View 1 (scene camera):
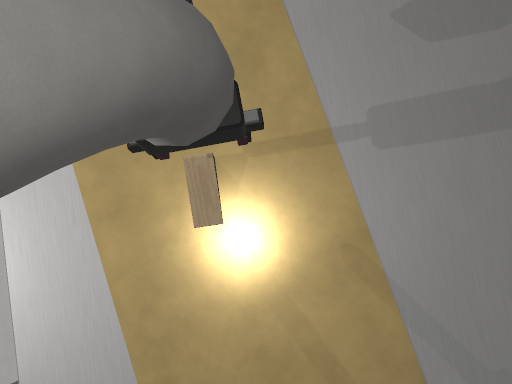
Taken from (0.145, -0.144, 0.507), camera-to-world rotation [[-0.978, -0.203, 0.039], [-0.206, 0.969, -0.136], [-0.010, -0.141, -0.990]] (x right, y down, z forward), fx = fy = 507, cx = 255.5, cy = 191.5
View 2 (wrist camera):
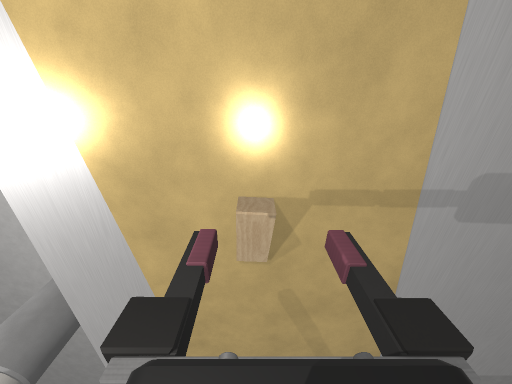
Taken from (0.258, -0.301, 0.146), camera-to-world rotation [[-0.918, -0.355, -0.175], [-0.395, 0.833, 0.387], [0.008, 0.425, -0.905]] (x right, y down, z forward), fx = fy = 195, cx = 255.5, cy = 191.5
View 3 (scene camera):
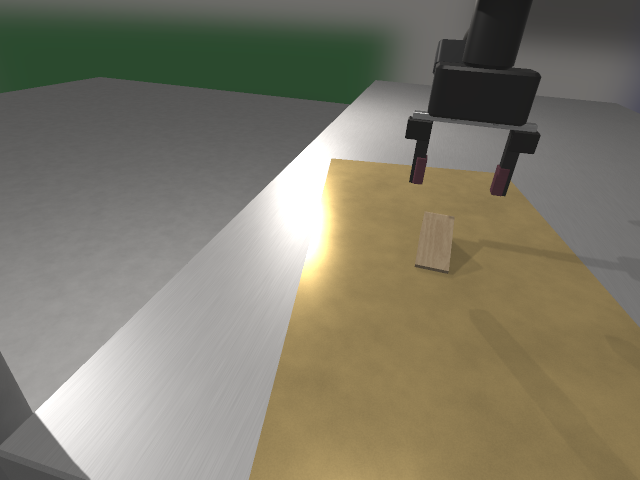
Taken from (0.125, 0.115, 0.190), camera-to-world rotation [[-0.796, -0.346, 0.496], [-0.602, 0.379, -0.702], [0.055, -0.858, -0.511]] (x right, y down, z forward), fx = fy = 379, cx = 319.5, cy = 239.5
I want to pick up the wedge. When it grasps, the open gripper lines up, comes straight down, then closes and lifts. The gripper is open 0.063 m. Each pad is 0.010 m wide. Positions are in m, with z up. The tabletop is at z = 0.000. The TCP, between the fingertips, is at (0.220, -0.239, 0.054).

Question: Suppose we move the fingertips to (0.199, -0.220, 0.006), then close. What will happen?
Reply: A finger hits the wedge on the way in.

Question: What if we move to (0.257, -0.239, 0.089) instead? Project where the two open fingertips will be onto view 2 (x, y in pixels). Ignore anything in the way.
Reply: (108, 264) and (272, 265)

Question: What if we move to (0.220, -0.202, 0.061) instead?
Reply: (196, 288) and (298, 289)
